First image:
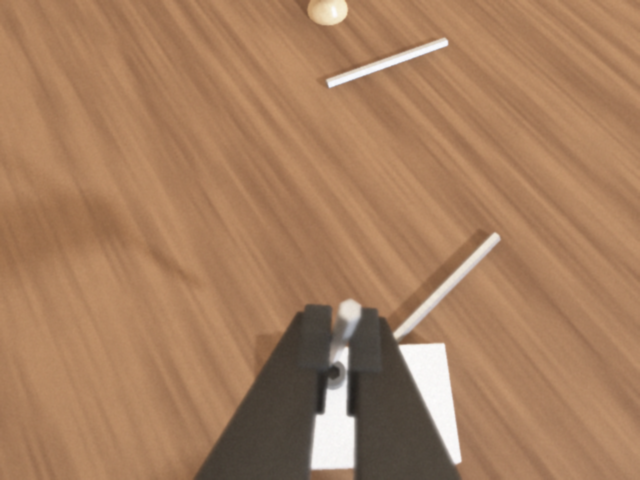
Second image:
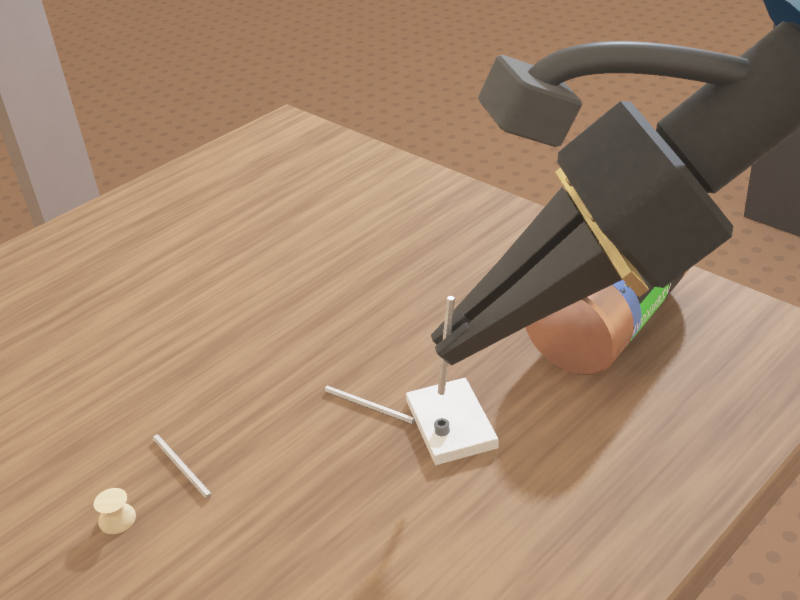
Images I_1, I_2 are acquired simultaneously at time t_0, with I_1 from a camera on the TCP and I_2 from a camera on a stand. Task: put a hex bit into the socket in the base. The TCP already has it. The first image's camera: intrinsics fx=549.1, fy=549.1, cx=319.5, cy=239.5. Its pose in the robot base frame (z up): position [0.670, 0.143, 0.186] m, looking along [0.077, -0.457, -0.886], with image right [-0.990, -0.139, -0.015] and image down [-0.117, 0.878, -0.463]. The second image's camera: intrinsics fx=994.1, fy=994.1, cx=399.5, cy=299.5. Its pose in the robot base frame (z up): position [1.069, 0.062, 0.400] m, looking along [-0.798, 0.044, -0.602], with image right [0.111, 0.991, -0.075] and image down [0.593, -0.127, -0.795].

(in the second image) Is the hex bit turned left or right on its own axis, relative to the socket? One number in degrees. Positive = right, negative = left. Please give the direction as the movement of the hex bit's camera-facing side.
-6
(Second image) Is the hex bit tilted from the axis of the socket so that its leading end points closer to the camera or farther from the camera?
closer
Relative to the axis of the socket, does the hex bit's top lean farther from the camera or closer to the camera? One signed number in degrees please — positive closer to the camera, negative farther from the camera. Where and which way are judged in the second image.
-4
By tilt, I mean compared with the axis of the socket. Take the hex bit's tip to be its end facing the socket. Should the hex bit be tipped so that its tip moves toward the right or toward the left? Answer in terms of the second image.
Its tip should move toward the right.
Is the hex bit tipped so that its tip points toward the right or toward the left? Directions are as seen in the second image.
Its tip points toward the left.
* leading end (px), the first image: (333, 355)
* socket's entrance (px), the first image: (332, 372)
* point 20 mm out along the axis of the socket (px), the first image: (333, 354)
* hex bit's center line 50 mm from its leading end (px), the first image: (345, 321)
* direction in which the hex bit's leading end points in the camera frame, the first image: [-0.02, 0.33, 0.94]
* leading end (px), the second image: (441, 393)
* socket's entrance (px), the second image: (441, 423)
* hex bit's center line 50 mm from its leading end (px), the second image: (449, 316)
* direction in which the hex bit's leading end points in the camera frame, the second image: [-0.06, 0.84, 0.54]
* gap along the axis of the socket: 22.1 mm
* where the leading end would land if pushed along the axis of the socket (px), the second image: (443, 422)
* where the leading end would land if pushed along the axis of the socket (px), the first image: (332, 375)
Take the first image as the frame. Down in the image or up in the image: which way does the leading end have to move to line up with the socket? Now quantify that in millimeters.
up, 0.9 mm
